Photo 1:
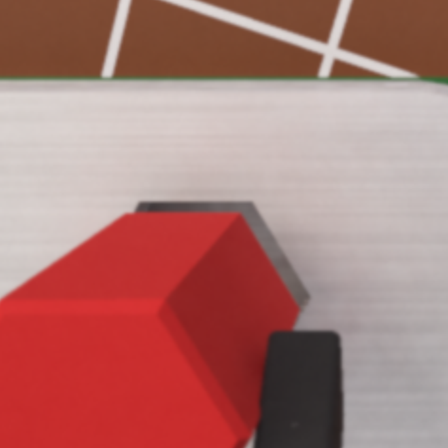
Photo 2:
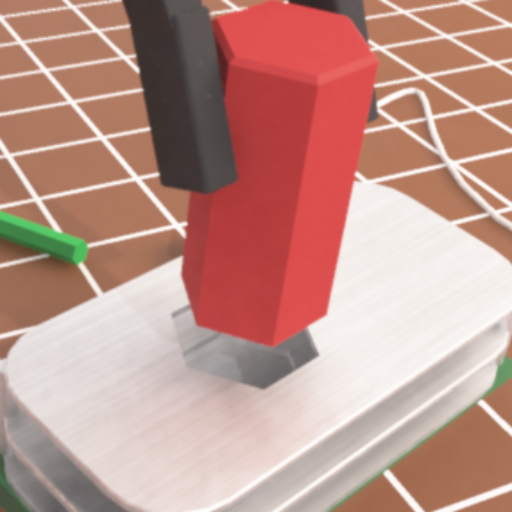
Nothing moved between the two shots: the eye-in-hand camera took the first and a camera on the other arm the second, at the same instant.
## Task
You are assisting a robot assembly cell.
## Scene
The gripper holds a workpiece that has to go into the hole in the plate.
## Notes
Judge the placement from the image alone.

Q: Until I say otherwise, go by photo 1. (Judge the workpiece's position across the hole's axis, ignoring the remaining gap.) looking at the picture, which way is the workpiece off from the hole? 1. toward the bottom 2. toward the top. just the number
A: 2
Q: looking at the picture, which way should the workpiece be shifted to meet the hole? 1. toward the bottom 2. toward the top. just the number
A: 1
